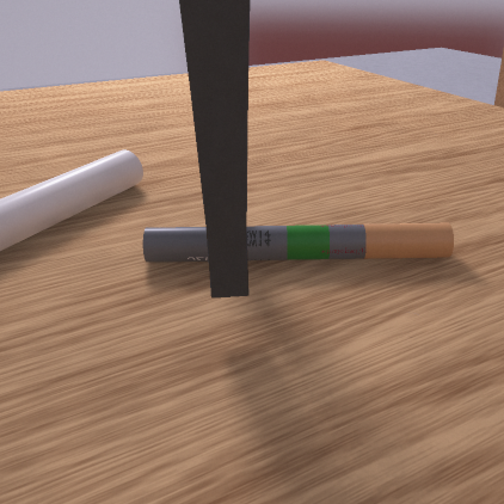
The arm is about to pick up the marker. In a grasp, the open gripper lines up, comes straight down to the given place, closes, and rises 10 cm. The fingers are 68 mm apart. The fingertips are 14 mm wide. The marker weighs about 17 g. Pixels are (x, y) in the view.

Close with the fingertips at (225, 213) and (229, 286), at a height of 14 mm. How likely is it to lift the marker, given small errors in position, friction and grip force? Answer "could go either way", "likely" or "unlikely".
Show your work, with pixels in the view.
Way in: clear.
The fingers overlap it by 2 mm from their tips.
They meet a corner or a slope.
That's too steep for friction to hold.
Answer: unlikely
